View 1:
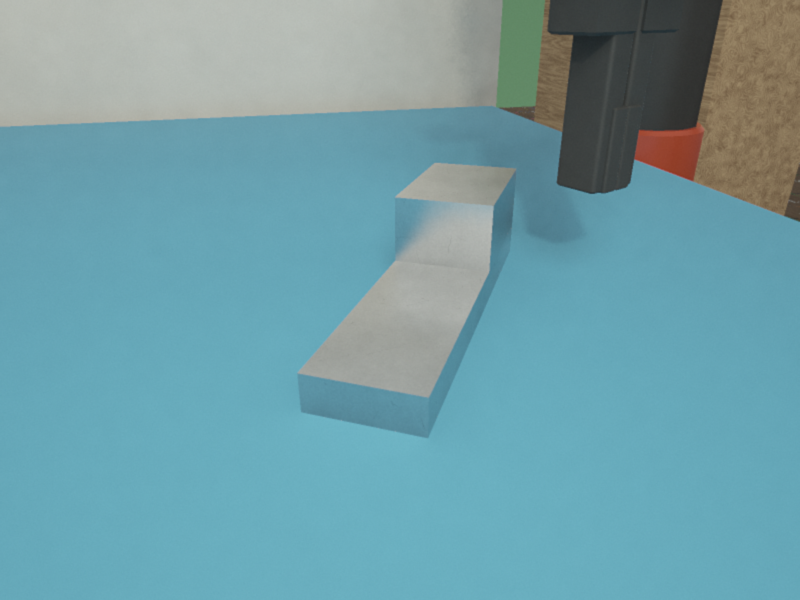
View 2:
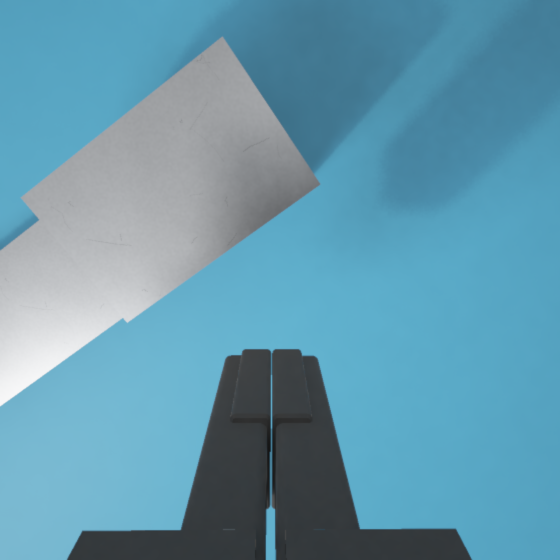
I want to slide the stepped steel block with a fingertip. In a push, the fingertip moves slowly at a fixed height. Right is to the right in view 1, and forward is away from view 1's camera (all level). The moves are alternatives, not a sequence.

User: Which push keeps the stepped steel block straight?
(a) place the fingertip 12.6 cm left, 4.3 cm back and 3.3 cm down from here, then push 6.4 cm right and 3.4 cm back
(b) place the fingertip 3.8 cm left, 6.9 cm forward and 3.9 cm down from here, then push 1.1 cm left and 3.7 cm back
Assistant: (b)

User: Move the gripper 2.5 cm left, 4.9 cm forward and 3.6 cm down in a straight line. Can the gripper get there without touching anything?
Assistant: No

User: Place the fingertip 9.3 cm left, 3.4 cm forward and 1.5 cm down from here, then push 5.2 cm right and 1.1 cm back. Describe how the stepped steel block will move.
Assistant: It slides, and turns clockwise by about 25° (seen from above).

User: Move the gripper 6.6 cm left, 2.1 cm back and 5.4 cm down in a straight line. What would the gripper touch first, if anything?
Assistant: The stepped steel block

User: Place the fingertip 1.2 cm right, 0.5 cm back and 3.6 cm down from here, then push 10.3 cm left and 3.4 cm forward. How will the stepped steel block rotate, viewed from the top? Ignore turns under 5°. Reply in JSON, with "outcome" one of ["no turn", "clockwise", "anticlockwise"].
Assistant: {"outcome": "anticlockwise"}

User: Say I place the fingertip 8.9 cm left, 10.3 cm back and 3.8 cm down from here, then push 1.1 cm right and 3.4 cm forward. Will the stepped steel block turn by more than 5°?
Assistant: No

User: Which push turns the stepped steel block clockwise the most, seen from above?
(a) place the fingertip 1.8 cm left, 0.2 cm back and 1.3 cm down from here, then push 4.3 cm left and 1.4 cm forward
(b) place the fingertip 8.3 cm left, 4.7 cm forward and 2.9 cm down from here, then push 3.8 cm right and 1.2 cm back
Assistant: (b)

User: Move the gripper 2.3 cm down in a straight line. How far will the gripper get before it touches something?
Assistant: All the way
